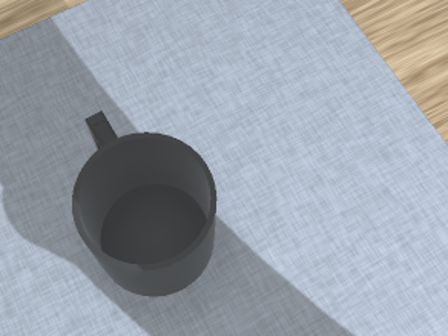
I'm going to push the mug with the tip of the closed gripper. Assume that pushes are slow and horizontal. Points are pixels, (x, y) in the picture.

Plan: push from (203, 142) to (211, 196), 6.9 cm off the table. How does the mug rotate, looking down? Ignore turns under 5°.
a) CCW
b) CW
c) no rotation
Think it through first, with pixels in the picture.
In the picture, it goes mostly down.
The center of mass is at (146, 215). Projected to the push's height, it's at (142, 199).
The push's line passes right of the center of mass.
Pushing down, right of the center of mass, turns it clockwise.
Answer: b
